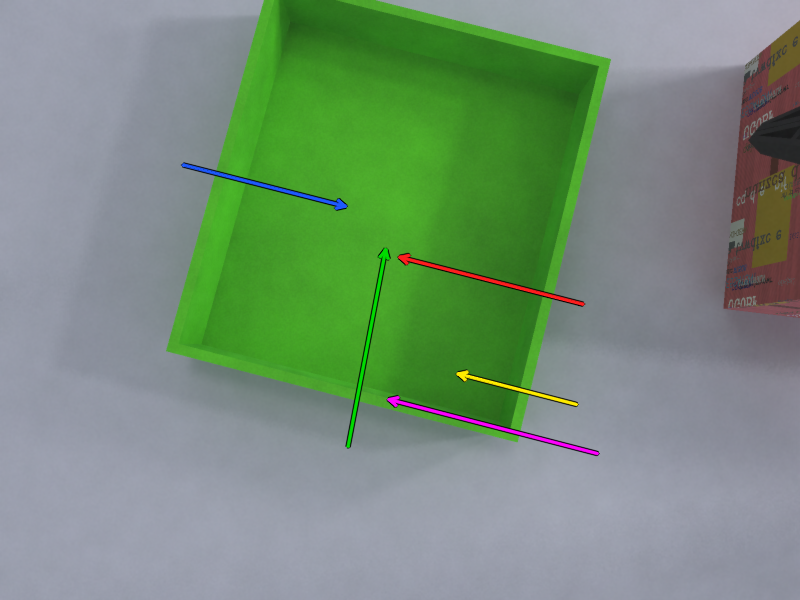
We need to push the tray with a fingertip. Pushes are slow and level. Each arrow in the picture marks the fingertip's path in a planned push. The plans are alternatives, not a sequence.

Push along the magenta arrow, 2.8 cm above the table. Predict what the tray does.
It slides, and turns clockwise by about 20° (seen from above).

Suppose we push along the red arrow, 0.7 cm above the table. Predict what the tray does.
It slides, and turns clockwise by about 15° (seen from above).

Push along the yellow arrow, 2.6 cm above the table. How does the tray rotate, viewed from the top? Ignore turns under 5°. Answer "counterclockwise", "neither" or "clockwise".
clockwise
